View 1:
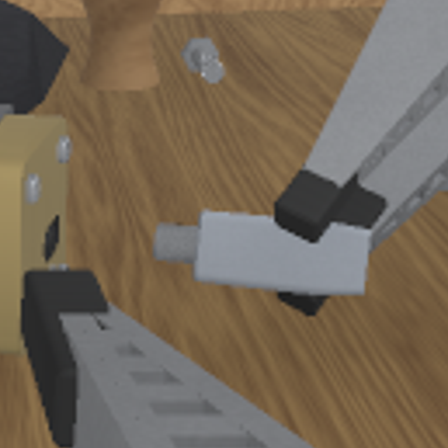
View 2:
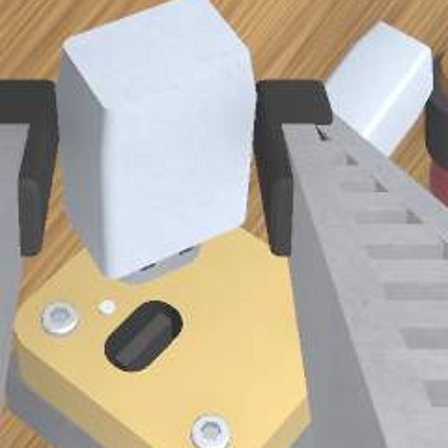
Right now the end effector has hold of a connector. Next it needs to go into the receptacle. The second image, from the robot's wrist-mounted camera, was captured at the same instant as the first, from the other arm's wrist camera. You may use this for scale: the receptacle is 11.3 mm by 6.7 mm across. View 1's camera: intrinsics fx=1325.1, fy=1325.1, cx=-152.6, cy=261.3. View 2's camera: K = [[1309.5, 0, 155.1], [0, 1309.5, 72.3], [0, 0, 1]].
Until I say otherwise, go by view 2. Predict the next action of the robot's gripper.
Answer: Roll the connector 22° anticlockwise, as seen from its back end. Move the connector 1.3 mm to the left and 0.9 mm away from the viewer. Then push it straight in.
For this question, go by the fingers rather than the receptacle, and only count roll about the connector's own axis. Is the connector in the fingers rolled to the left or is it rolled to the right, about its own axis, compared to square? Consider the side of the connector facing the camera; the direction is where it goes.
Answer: right
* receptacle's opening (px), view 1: (52, 238)
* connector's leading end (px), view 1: (159, 241)
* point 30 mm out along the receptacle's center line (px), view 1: (224, 256)
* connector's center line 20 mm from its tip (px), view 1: (279, 253)
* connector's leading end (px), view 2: (153, 254)
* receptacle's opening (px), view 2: (143, 335)
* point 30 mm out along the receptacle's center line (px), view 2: (142, 188)
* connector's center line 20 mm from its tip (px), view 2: (155, 141)
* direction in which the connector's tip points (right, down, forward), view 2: [-0.01, 0.69, 0.73]
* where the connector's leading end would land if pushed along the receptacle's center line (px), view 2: (153, 342)
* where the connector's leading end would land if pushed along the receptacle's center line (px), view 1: (51, 231)
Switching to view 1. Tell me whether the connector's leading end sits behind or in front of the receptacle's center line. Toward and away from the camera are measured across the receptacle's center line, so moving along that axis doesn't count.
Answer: in front
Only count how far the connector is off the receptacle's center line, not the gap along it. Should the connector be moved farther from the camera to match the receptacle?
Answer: Yes
